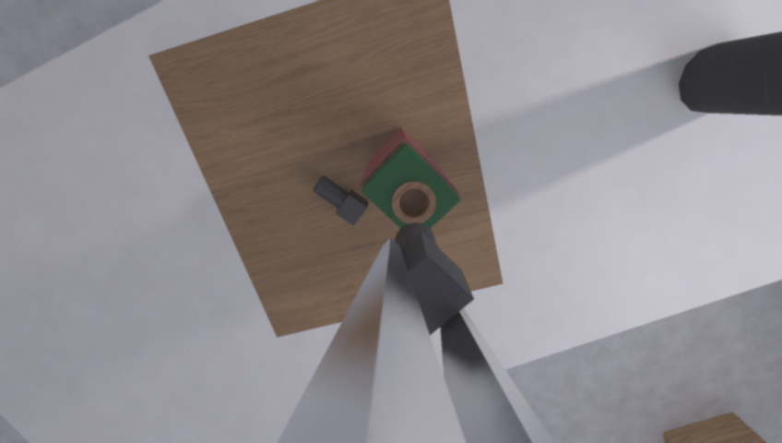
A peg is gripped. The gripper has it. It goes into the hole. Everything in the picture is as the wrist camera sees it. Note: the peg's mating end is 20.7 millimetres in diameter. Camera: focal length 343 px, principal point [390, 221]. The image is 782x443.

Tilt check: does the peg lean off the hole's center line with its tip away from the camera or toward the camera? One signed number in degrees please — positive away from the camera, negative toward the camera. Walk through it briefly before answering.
Tip at [414, 240]
50 mm back along its center line: [423, 289]
If it were straight, that would be at [423, 289]
The difference has a component of 0.0 px away from the camera
At about 2.31 px/mm, that's 0.0 / 2.31 = 0.0 mm
Its back end leans asin(0.0 / 50) = 0° that way
So: 0
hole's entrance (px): [413, 203]
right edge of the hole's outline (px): [428, 200]
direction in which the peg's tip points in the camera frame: [0.00, -0.32, 0.95]
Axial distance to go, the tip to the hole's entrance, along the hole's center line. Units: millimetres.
Unclear at this size: probably 54 to 80 mm. A closer look would settle it.
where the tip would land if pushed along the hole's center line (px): [408, 203]
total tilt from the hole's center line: 0°
